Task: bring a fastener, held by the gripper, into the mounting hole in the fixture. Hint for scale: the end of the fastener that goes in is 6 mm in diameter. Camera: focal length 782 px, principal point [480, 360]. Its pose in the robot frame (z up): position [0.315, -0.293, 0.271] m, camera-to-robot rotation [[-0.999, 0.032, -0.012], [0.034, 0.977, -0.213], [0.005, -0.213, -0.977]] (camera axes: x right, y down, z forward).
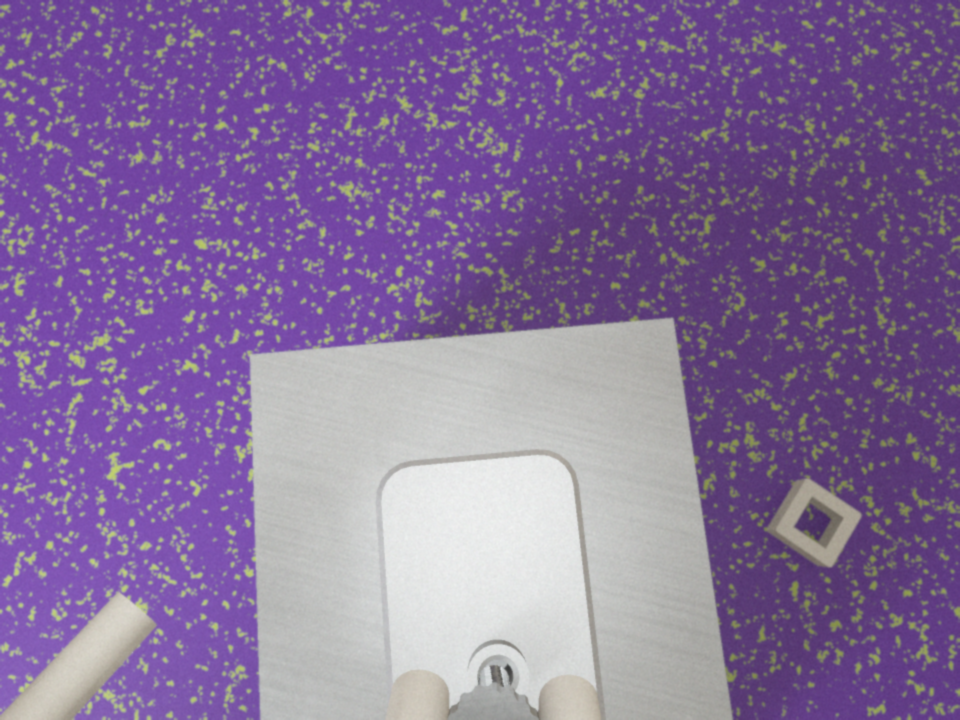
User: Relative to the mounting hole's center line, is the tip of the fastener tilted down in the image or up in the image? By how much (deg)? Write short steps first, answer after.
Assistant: Tip at [493, 680]
20 mm back along its center line: [493, 706]
If it were straight, that would be at [496, 703]
The difference has a component of 3.2 px down in the image
At about 6.52 px/mm, that's 3.2 / 6.52 = 0.5 mm
Its rear end leans asin(0.5 / 20) = 1° that way, so its tip points up in the image
Answer: 1° up
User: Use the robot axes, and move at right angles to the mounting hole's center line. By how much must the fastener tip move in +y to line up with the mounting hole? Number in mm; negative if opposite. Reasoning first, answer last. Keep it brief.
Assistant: Move right ≈ 1.2 mm, along [-1.00, 0.03, 0.00]
Move down in the image ≈ 1.6 mm, along [0.03, 1.00, 0.00]
y: 1.2 × 0.03 + 1.6 × 1.0 = 1.6 mm
Answer: 1.6
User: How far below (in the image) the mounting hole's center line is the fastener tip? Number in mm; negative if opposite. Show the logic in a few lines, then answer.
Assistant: Tip at [493, 680], mounting hole at [498, 677]
Gap along the axis ≈ 12.9 mm
Pushed straight in, it lands at [492, 668]
Its miss has a component of 8.3 px up in the image
Scale that way ≈ 5.18 px/mm
Offset = 8.3 / 5.18 = 1.6 mm
Answer: -1.6
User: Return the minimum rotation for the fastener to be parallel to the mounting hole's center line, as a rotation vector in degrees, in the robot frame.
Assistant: [1, -1, 0]
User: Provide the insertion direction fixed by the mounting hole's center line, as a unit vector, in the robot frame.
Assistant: [0.00, 0.00, -1.00]
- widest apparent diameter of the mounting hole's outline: 33 px
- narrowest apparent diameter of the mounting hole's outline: 31 px
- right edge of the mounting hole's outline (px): [513, 677]
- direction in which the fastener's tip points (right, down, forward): [0.02, 0.19, 0.98]
